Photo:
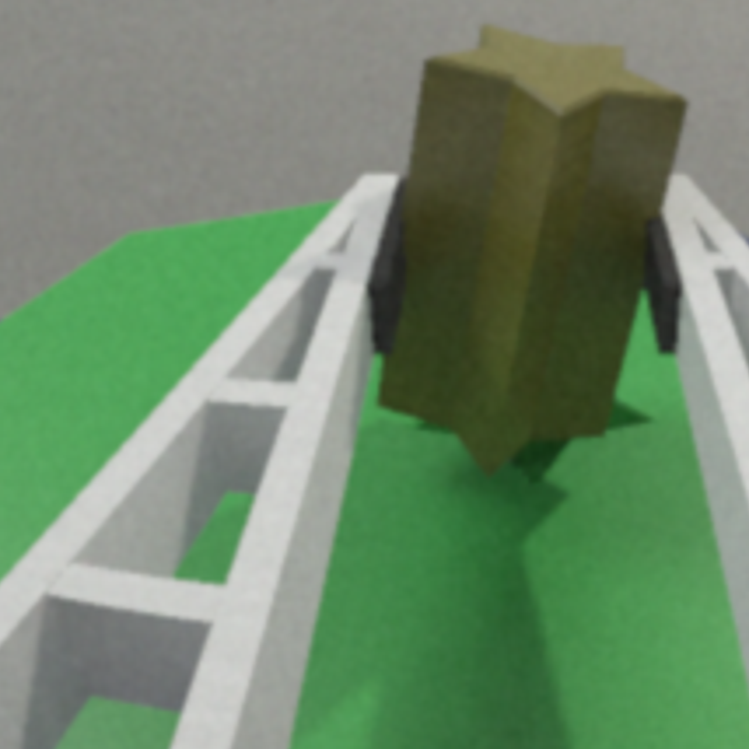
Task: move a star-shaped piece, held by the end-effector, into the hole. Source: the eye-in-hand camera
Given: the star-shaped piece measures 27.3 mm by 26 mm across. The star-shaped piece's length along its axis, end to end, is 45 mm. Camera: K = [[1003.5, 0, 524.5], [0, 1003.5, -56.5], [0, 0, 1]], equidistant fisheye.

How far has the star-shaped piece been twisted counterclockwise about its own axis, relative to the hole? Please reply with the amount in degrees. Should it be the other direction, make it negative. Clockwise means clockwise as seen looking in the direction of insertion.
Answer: -2.3
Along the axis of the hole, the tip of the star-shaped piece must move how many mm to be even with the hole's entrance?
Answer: 7.0 mm
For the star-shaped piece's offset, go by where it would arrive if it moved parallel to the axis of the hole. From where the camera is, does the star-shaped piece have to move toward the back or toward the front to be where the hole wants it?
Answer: back
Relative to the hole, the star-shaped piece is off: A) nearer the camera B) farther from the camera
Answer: A
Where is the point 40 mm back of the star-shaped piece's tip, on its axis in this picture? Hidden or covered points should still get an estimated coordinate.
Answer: (548, 108)
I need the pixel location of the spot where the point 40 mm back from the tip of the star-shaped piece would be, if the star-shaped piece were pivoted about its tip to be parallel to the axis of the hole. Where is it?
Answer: (485, 109)
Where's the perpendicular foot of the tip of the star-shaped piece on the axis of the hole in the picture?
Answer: (529, 360)
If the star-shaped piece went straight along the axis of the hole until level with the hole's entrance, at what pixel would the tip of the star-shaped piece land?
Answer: (491, 446)
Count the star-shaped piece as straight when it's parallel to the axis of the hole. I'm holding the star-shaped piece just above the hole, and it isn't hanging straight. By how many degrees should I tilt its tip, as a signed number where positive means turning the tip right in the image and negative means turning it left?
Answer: 9.6°
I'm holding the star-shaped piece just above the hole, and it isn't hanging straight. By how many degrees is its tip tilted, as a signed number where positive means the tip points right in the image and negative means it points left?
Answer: -9.6°
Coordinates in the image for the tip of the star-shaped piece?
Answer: (490, 405)
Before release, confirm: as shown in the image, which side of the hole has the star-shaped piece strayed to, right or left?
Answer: Left
